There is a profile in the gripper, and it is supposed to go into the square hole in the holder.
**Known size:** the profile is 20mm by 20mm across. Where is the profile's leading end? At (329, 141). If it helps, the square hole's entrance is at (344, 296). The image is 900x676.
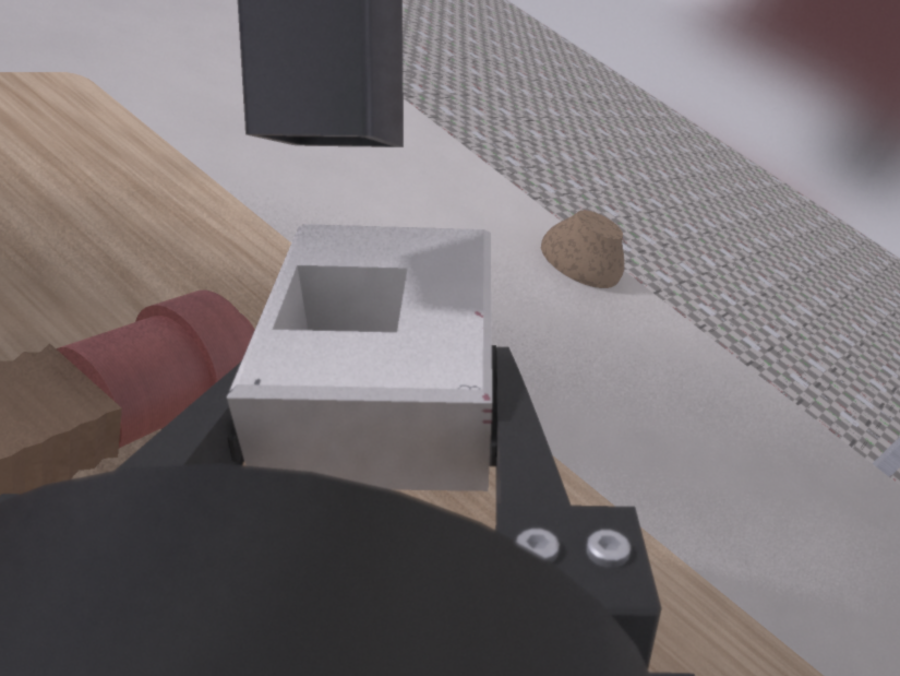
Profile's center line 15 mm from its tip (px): (326, 40)
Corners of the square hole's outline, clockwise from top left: (297, 265), (407, 268), (397, 332), (272, 329)
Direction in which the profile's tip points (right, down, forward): [-0.03, 0.97, 0.25]
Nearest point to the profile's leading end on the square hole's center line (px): (326, 153)
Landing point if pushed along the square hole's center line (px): (346, 282)
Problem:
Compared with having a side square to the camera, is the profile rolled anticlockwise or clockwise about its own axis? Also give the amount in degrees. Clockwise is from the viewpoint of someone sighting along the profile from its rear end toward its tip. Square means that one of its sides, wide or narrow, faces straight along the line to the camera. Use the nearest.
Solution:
Clockwise, 20 deg
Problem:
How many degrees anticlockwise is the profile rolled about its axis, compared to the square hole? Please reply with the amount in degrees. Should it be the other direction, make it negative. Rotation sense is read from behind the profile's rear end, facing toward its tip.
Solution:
-9
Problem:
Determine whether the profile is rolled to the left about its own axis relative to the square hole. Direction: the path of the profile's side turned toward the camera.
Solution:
Yes
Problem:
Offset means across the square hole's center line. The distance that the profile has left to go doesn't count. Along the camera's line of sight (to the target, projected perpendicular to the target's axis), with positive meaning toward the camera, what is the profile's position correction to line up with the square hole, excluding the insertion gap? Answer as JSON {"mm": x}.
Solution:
{"mm": 4.9}
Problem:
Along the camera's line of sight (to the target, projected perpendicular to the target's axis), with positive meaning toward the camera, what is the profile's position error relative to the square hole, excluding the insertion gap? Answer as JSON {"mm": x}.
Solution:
{"mm": -4.9}
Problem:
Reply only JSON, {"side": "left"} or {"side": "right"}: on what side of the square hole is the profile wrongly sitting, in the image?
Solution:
{"side": "right"}
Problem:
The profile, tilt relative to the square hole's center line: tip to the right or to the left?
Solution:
Left
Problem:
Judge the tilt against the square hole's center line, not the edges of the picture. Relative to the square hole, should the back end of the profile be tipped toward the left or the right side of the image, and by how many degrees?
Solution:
Toward the left side, 5 degrees
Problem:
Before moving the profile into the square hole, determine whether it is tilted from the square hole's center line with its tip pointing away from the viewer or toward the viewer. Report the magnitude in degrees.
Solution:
Toward, 26 deg
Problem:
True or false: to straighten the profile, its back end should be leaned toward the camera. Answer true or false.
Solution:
true
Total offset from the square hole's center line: 0.0050 m
